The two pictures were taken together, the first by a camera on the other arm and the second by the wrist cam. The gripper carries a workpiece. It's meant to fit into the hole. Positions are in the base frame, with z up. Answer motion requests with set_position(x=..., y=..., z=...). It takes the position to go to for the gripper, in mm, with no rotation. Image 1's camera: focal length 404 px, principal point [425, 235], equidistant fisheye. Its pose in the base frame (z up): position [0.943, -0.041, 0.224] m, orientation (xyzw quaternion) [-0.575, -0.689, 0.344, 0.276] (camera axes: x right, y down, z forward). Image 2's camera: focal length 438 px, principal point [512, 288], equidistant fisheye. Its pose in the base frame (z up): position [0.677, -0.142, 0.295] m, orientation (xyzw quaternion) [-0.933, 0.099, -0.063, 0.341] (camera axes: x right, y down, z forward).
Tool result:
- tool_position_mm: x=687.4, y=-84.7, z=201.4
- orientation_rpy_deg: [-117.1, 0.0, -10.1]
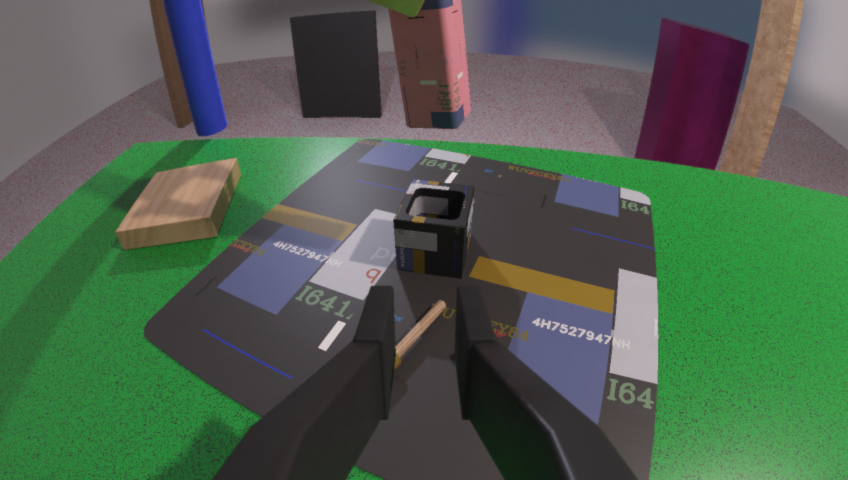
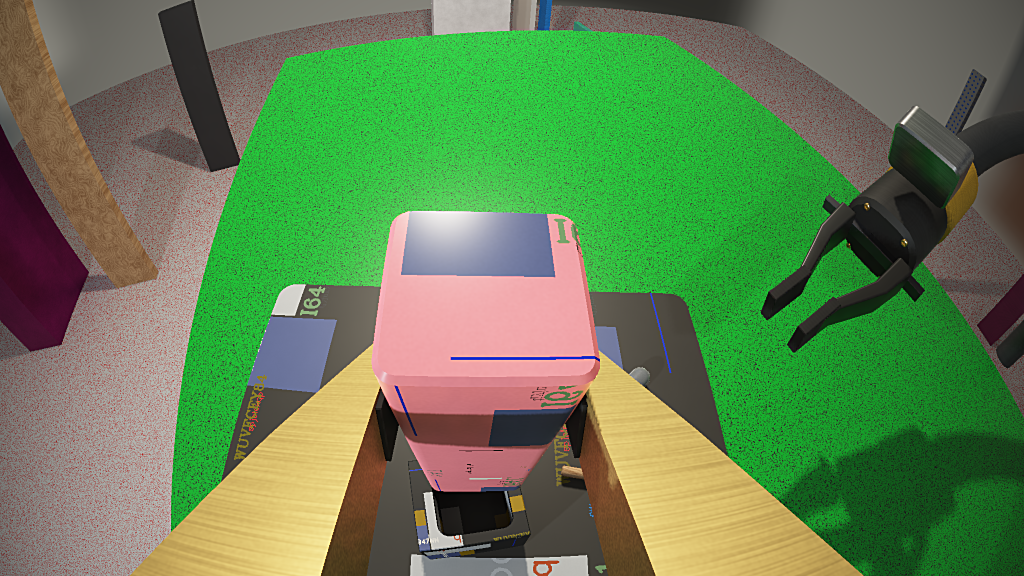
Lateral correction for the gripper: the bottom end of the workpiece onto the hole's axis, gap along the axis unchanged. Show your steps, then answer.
Now at x=687.4, y=-84.7, z=201.4
Move by x=-4.9, y=-3.1, z=0.0
x: 687.4 - 4.9 = 682.5
y: -84.7 - 3.1 = -87.8
z: 201.4 + 0.0 = 201.4
Answer: set_position(x=682.5, y=-87.8, z=201.4)
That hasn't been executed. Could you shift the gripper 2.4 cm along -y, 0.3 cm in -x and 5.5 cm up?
set_position(x=684.4, y=-108.7, z=256.4)
